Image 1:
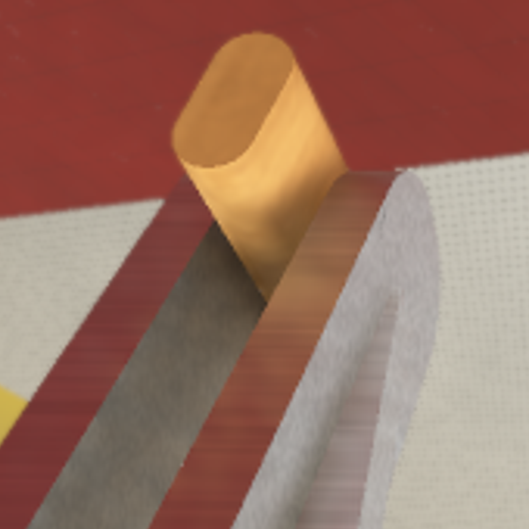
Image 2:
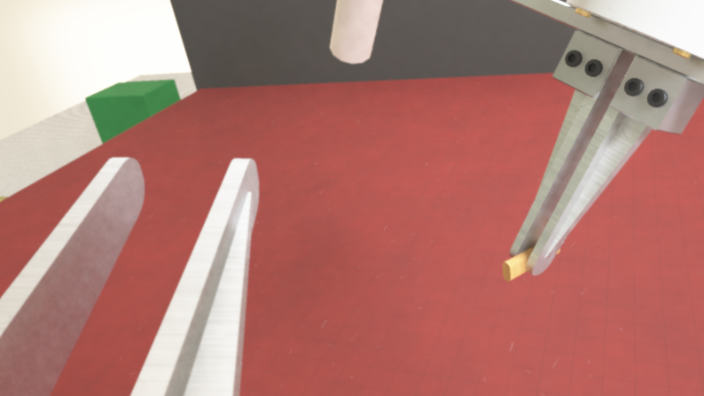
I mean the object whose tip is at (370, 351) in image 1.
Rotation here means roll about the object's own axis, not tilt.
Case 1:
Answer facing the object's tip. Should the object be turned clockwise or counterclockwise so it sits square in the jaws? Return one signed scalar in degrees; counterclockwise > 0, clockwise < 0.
-16
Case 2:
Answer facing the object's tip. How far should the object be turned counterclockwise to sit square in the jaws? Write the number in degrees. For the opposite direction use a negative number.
-16
